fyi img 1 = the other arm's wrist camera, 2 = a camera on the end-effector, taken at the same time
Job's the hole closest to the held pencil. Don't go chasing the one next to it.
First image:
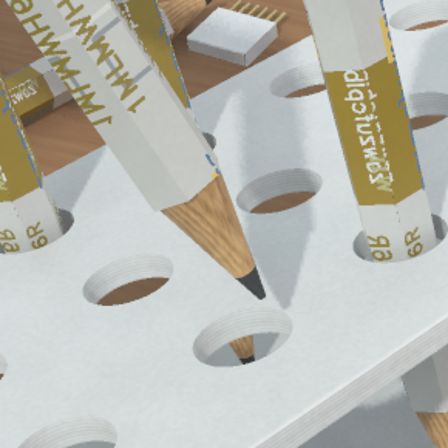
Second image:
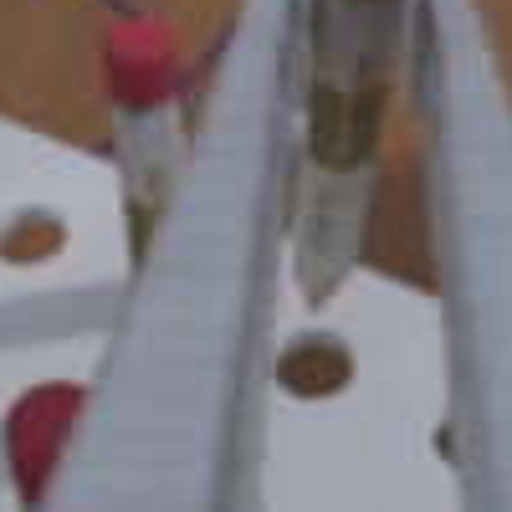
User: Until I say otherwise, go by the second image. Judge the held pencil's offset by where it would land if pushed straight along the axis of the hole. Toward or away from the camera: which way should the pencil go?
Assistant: Toward the camera
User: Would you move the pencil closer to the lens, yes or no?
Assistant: Yes
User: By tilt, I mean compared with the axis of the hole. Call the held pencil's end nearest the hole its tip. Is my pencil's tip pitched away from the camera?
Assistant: Yes.
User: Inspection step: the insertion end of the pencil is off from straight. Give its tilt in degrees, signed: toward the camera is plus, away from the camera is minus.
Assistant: -15°
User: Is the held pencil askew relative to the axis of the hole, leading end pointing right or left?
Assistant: Left
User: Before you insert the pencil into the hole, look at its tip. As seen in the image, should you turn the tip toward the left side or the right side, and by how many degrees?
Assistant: The right side, 4 degrees
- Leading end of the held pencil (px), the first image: (262, 297)
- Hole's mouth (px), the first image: (242, 336)
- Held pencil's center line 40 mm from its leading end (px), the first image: (73, 18)
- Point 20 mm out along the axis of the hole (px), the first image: (196, 200)
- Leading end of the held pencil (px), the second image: (314, 311)
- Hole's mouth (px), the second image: (314, 362)
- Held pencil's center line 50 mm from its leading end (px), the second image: (338, 148)
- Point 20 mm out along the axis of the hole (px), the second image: (311, 276)
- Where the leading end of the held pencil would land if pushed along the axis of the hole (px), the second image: (314, 337)
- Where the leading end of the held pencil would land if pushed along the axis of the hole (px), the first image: (275, 337)
